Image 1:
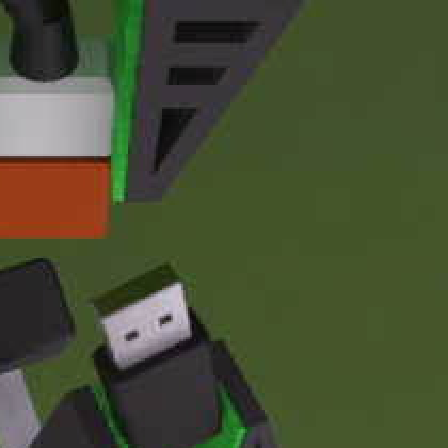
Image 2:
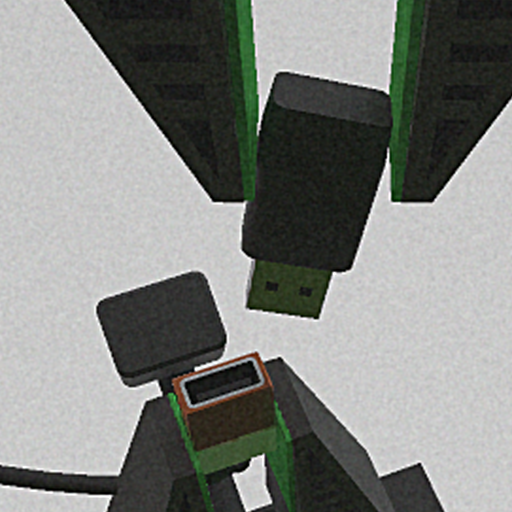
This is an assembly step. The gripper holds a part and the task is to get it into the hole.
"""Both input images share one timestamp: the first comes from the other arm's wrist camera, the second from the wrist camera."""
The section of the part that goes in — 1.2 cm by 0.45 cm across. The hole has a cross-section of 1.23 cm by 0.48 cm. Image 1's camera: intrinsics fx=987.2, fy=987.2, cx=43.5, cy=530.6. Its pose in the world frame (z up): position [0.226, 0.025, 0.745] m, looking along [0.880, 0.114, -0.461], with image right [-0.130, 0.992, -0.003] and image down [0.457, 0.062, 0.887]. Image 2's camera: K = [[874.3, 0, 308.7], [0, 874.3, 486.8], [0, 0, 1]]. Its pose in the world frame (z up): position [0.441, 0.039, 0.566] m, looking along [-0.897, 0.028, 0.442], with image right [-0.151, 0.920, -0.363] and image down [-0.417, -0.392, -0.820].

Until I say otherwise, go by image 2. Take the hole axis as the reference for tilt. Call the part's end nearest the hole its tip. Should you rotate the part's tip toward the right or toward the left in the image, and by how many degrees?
Toward the right, 13.4°
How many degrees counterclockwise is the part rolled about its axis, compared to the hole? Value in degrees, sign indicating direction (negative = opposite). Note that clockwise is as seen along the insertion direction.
-21.9
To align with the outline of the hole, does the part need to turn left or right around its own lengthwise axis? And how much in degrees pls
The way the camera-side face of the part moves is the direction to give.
Right, 21.9°
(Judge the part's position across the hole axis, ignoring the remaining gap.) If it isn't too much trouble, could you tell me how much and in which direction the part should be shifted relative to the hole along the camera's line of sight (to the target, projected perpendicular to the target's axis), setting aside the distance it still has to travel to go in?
6 mm toward the camera
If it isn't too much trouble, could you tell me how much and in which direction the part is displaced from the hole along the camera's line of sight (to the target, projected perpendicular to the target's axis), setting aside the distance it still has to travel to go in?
6 mm away from the camera
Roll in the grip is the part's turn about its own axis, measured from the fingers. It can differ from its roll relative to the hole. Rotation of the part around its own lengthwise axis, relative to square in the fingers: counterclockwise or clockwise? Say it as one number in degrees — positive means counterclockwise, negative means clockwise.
+1.0
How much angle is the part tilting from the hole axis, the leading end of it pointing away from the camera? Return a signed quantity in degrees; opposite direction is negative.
-7.9
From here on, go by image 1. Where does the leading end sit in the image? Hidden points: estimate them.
(135,290)
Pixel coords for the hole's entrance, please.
(44,214)
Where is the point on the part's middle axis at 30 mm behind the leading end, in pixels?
(168,413)
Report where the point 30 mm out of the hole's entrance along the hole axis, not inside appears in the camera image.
(44,349)
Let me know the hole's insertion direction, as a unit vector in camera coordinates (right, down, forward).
[0.00, -0.41, -0.91]
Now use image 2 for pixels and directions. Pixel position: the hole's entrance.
(222,382)
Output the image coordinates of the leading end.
(282,305)
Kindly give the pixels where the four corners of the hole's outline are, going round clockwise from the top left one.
(183,382), (251,359), (261,382), (191,405)
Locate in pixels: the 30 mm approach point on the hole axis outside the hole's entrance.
(200,268)
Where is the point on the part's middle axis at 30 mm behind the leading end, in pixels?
(323,143)
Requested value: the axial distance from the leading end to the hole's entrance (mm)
11 mm
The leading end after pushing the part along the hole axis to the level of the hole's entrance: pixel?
(284,343)
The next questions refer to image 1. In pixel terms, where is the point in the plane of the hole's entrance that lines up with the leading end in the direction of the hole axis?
(142,236)
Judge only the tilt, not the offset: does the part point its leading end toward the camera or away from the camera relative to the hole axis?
Away
